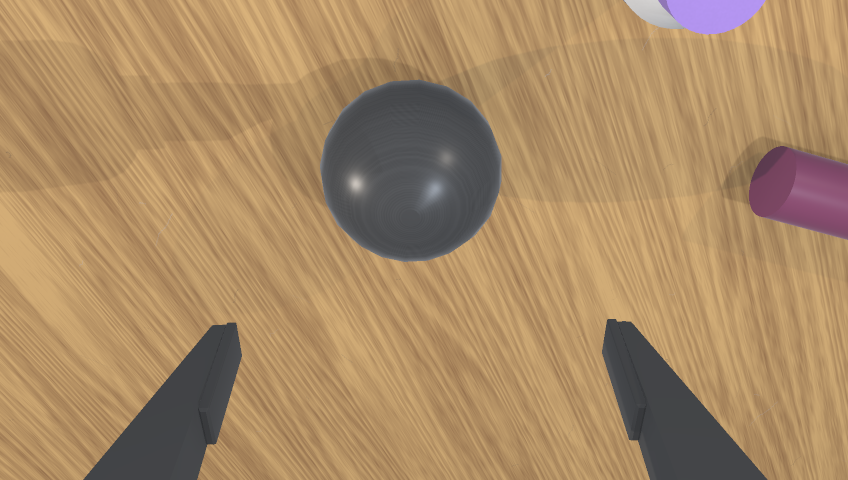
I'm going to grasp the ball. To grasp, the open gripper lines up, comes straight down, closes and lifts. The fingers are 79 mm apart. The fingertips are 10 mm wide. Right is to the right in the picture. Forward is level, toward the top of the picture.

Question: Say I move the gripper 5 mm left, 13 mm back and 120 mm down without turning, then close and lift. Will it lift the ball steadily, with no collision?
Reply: Yes
